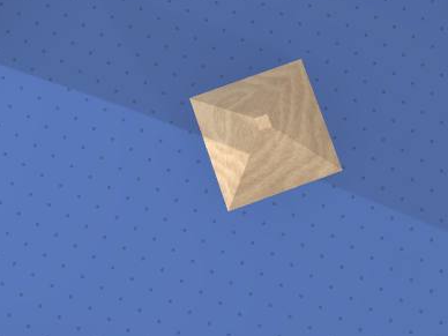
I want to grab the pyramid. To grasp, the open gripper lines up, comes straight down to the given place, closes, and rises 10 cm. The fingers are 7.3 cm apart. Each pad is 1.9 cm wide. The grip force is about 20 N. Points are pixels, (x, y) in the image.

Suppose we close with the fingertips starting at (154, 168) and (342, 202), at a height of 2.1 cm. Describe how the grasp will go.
It slips out of the fingers as they lift.
